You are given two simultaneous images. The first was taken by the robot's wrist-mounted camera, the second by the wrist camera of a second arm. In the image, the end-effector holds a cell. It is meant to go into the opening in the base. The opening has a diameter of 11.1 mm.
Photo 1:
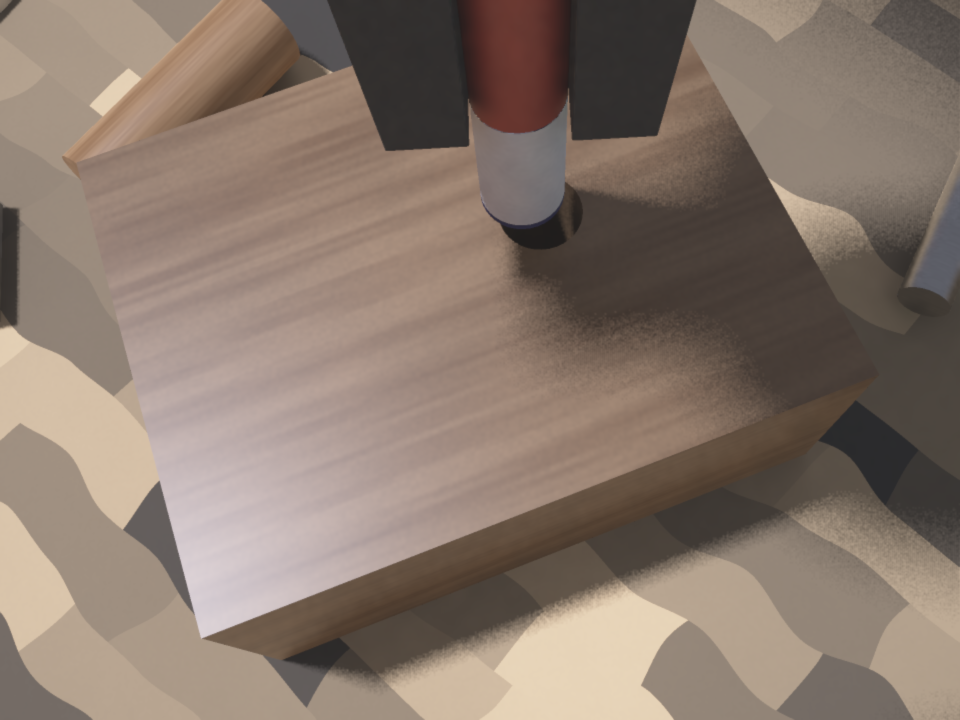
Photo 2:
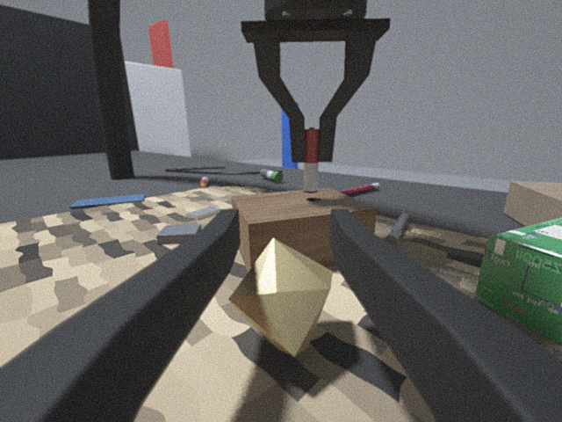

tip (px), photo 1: [522, 193]
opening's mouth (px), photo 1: [540, 211]
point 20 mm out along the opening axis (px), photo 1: [539, 124]
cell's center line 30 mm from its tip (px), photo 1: [515, 38]
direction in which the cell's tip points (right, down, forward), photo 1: [0.06, 0.34, 0.94]
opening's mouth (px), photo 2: [313, 199]
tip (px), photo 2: [310, 191]
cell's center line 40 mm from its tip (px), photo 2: [311, 135]
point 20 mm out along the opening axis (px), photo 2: [314, 172]
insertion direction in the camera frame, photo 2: [0.01, 0.95, 0.31]
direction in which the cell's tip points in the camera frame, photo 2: [0.01, 0.95, 0.32]
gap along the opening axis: 6.1 mm
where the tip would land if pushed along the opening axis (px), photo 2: [310, 199]
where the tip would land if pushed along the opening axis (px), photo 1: [523, 216]
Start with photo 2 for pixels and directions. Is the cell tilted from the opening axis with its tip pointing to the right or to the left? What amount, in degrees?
0°
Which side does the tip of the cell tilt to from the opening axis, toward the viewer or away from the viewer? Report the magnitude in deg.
away, 1°
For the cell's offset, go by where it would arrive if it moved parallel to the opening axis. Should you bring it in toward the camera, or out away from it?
Out away from it
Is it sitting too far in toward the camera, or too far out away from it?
Too far in toward the camera
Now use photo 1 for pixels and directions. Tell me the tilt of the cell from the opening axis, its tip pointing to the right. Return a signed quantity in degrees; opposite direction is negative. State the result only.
0
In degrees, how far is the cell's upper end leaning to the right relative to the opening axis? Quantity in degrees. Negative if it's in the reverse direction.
0
